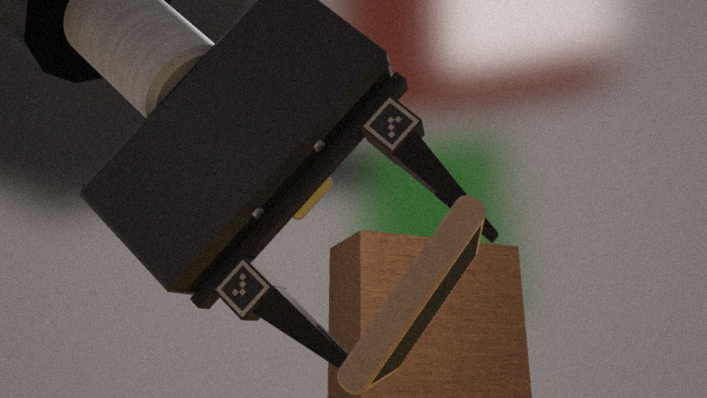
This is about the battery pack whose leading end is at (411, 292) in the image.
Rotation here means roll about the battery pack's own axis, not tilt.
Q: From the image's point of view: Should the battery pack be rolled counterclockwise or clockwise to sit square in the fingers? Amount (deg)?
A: clockwise, 7°
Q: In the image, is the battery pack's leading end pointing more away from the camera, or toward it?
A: toward
